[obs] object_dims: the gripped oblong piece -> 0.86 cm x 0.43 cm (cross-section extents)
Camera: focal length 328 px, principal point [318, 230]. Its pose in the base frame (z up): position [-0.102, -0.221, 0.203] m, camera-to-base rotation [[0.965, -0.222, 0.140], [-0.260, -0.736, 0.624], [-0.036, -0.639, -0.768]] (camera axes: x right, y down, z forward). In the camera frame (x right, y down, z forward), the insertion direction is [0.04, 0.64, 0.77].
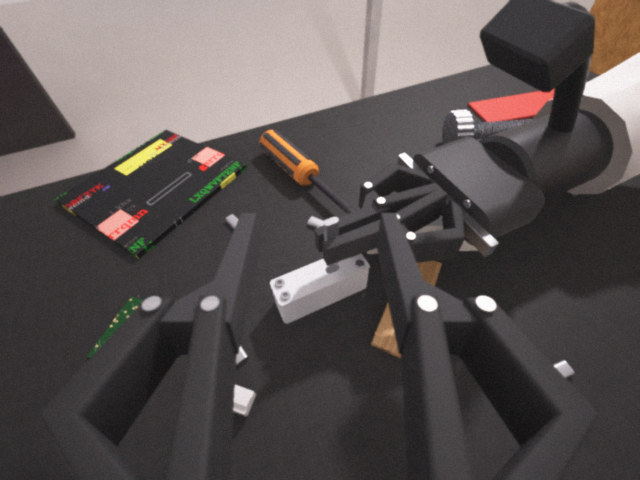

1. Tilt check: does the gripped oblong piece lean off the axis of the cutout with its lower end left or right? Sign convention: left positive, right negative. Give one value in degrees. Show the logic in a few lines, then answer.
Lower end at [332, 262]
30 mm back along its center line: [331, 231]
If it were straight, that would be at [332, 232]
The difference has a component of 0.6 px left
At about 1.81 px/mm, that's 0.6 / 1.81 = 0.3 mm
Its rear end leans asin(0.3 / 30) = 1° that way, so its lower end points right
Answer: -1
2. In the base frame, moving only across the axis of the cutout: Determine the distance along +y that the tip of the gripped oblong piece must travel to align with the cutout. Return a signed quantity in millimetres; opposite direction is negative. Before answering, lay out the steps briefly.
Move right ≈ 0.1 mm, along [0.96, -0.28, 0.00]
Move farther from the camera ≈ 0.6 mm, along [0.28, 0.96, 0.00]
y: 0.1 × -0.28 + 0.6 × 0.96 = 0.5 mm
Answer: 0.5
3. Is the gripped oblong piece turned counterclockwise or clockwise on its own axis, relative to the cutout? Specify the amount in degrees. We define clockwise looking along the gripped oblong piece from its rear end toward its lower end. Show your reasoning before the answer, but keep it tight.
Across its lower end, its midline runs from [326, 265] to [338, 260]
Matched to the cutout, that would run from [326, 265] to [338, 260]
So it's rolled about 0°
Answer: 0 degrees
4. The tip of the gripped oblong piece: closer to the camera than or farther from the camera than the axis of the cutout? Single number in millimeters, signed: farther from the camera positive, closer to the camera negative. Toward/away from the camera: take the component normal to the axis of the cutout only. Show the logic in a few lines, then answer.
Lower end at [332, 262], cutout at [332, 268]
Gap along the axis ≈ 7.6 mm
Pushed straight in, it lands at [332, 269]
Its miss has a component of 0.7 px closer to the camera
Scale that way ≈ 1.32 px/mm
Offset = 0.7 / 1.32 = 0.5 mm
Answer: -0.5
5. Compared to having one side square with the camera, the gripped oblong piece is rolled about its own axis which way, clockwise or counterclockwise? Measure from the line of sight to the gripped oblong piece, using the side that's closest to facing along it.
Counterclockwise
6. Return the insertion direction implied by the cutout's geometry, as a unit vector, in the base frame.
[0.00, 0.00, -1.00]
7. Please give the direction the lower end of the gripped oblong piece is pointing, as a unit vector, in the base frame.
[0.00, -0.03, -1.00]
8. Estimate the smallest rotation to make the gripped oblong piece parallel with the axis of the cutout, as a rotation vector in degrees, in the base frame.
[1, 0, 0]
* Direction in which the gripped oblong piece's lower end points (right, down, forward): [0.05, 0.66, 0.75]
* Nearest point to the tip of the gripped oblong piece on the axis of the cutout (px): [332, 262]
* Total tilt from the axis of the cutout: 1 degree
